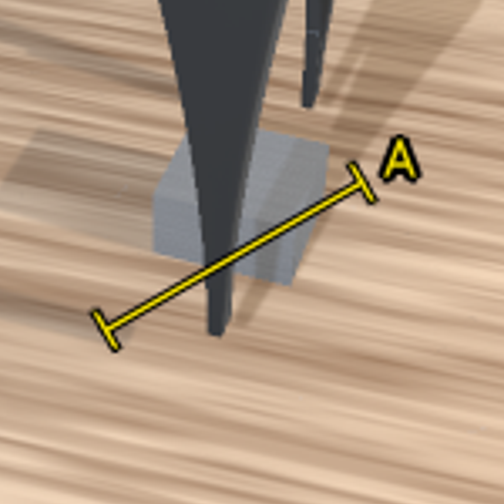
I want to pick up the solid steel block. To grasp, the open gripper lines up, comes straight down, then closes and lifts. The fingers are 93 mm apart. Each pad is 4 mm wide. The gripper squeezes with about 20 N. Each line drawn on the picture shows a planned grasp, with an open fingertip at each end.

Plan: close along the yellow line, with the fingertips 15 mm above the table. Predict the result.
It slips out as the fingers close.
